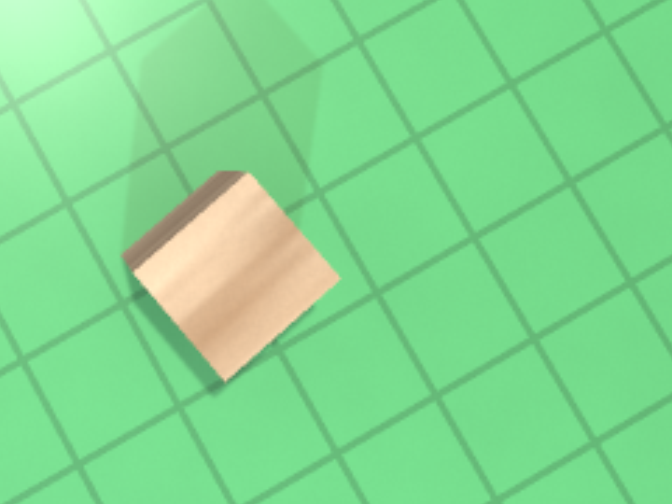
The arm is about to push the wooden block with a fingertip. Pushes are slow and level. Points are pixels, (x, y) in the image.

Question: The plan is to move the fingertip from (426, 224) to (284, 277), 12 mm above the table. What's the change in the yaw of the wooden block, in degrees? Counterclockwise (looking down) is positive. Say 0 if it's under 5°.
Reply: -21

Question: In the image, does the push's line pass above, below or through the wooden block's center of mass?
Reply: Below it

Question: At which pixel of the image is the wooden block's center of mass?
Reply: (221, 265)
